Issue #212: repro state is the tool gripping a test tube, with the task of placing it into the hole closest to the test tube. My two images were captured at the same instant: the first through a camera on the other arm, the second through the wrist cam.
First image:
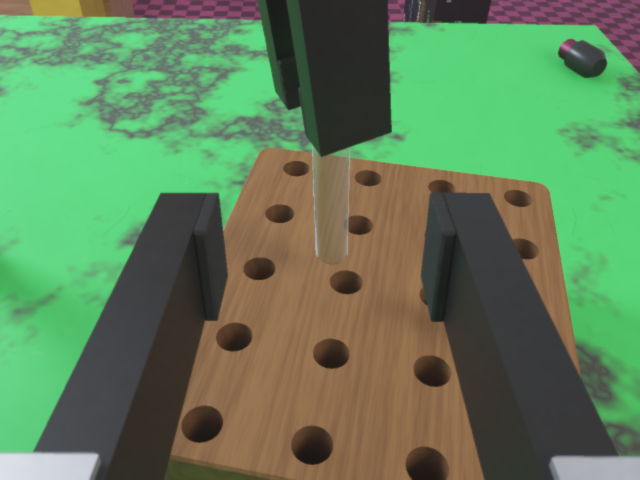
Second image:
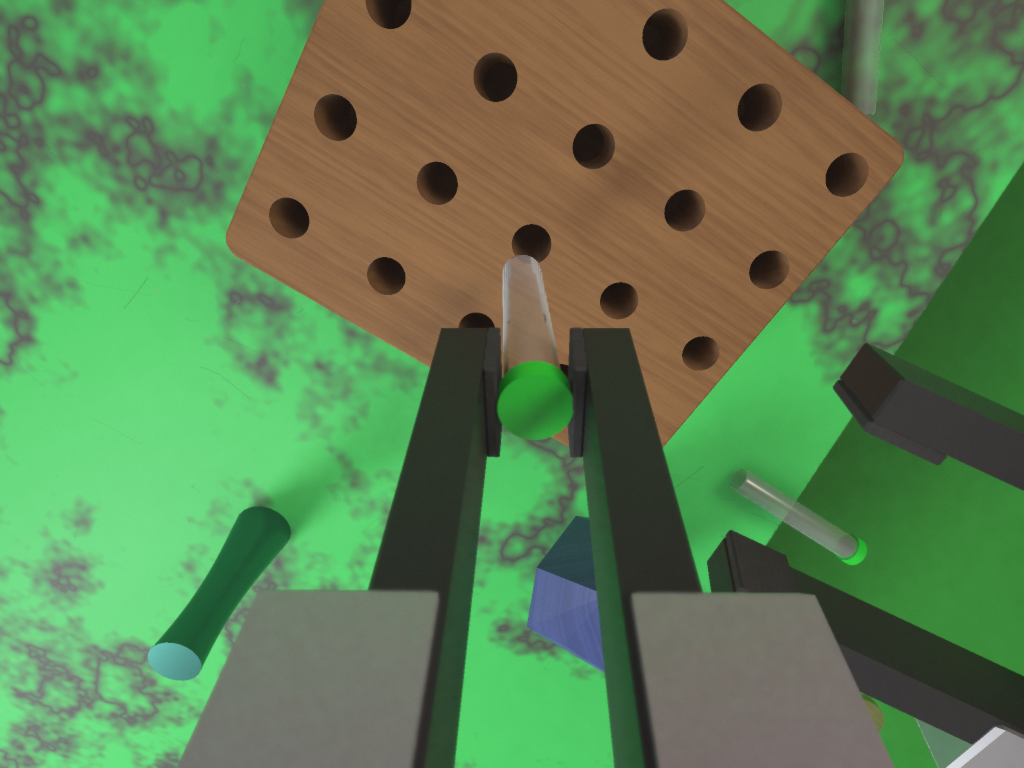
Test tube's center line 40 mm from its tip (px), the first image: [331, 166]
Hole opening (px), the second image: [531, 244]
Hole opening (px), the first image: [346, 282]
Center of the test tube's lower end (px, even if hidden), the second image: [521, 272]
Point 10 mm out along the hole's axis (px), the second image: [531, 251]
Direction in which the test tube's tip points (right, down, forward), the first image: [0.03, 0.68, 0.74]
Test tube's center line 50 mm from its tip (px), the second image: [529, 346]
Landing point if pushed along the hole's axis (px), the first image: [330, 280]
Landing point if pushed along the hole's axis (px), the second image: [523, 262]
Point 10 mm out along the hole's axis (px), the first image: [348, 262]
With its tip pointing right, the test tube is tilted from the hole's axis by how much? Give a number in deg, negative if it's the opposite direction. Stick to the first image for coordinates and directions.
+3
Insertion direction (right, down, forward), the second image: [0.02, -0.40, 0.91]
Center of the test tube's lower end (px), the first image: [331, 253]
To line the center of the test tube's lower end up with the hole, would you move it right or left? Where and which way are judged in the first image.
Right
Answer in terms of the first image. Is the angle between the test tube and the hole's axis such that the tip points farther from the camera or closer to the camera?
Farther
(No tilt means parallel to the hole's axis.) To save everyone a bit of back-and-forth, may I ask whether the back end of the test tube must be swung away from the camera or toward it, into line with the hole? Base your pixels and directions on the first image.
Away
